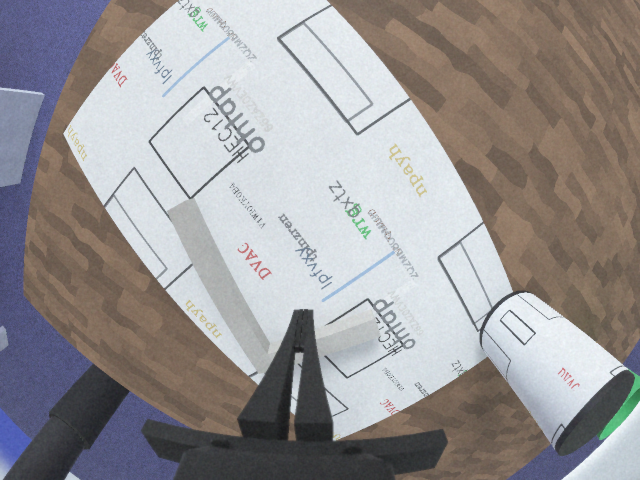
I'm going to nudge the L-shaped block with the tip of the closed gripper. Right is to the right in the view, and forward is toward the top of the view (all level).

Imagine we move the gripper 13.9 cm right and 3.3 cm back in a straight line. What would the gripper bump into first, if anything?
The can
